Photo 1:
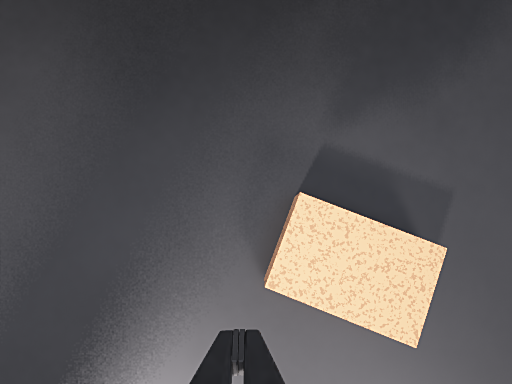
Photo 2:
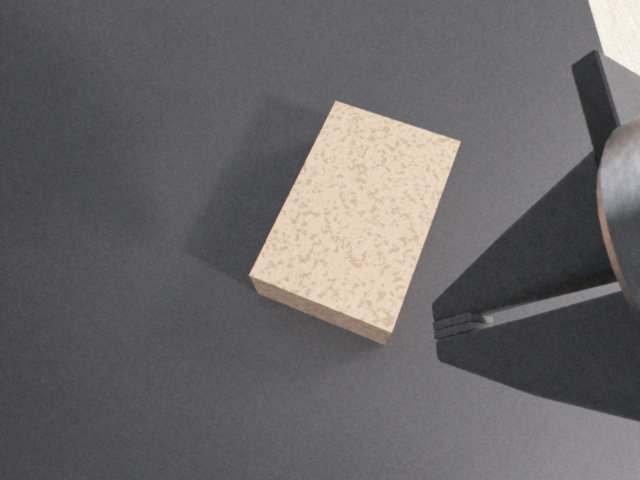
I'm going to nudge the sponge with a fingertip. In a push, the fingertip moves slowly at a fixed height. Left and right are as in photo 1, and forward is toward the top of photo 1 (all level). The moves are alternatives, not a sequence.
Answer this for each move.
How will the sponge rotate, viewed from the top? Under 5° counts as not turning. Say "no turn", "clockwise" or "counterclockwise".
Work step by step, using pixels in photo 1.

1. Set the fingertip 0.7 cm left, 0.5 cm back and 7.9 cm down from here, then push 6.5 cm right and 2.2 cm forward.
Center of mass: [349, 264]
Path: [237, 298] to [329, 266]
Looking along the push, its line passes 0.2 cm left of the center of mass.
The fingertip meets that side 50° from head-on, so it slides along it, and the force ends up left of the center of mass.
That turns it clockwise.
Answer: clockwise

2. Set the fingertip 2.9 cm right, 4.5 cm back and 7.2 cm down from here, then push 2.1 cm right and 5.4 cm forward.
Center of mass: [349, 264]
Path: [291, 365] to [321, 281]
Looking along the push, its line passes 1.3 cm left of the center of mass.
Pushing on the left turns it clockwise.
Answer: clockwise
